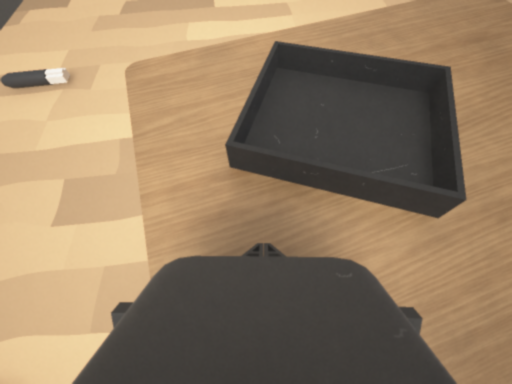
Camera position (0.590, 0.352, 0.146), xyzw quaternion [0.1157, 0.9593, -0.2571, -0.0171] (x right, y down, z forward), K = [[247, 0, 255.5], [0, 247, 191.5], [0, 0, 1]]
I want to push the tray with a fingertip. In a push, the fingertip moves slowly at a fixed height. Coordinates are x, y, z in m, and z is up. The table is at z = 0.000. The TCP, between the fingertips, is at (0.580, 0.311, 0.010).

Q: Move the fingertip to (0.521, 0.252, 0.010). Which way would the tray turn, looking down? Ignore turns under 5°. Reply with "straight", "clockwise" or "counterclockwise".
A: straight

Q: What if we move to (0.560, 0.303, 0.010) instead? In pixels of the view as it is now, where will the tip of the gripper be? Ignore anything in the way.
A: (292, 225)
